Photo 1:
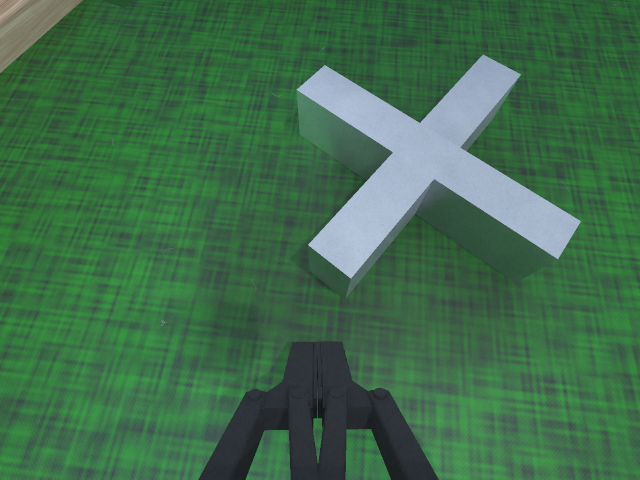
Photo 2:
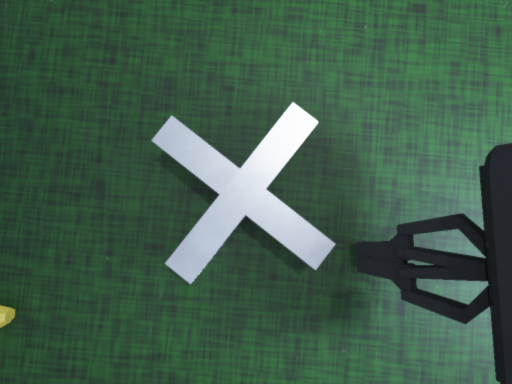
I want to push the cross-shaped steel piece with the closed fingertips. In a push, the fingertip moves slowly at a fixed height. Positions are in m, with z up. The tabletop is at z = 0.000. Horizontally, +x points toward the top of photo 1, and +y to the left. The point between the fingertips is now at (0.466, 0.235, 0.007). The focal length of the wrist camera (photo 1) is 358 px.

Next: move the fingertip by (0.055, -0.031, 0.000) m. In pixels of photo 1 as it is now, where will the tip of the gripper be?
(378, 238)

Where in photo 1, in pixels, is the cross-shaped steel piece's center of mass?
(417, 170)

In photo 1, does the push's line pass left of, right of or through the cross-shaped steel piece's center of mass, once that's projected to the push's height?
Through it

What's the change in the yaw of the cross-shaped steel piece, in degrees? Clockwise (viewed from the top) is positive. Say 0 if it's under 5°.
0
